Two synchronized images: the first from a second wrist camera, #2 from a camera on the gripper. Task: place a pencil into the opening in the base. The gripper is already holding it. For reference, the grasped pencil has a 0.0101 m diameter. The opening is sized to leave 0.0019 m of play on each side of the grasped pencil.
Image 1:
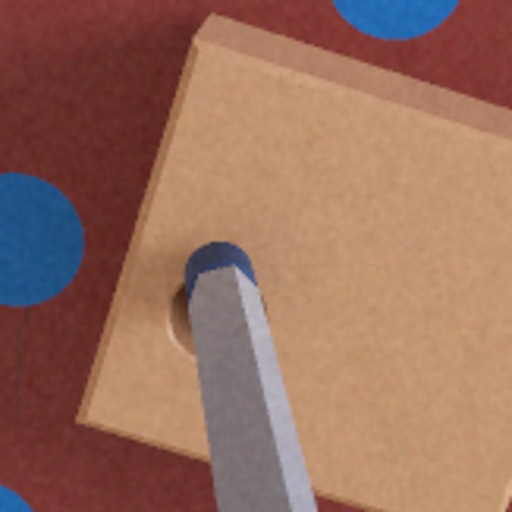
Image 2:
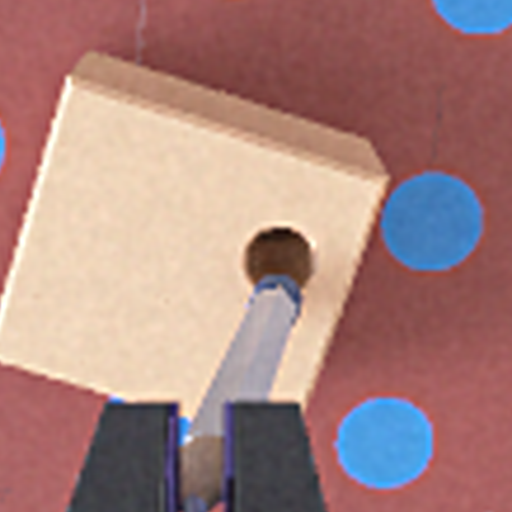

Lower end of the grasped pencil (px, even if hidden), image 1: [218, 271]
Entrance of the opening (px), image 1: [216, 318]
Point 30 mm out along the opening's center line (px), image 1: [200, 385]
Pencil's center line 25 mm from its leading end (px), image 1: [231, 338]
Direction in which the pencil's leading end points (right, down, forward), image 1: [-0.14, -0.31, 0.94]
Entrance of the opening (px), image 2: [280, 261]
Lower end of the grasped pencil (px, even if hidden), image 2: [277, 298]
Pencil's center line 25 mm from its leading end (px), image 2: [264, 332]
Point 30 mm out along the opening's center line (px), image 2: [287, 315]
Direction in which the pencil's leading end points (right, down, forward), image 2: [0.14, -0.12, 0.98]
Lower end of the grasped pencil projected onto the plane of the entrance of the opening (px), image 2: [277, 296]
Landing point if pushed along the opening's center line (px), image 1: [218, 270]
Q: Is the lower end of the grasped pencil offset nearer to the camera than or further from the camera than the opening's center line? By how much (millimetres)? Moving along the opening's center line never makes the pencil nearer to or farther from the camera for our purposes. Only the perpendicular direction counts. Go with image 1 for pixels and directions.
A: 7.2 mm nearer
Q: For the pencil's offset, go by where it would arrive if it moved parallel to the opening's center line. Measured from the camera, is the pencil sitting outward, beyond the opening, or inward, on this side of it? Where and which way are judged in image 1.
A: Inward
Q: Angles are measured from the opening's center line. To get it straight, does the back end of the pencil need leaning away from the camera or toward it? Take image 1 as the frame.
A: Toward the camera
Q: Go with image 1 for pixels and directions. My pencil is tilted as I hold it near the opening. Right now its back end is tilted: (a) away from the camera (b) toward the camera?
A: a
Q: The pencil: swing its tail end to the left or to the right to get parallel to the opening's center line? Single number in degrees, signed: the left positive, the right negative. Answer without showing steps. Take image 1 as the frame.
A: 9.1
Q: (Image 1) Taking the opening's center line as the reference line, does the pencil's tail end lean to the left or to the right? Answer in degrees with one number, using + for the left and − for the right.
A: -9.1
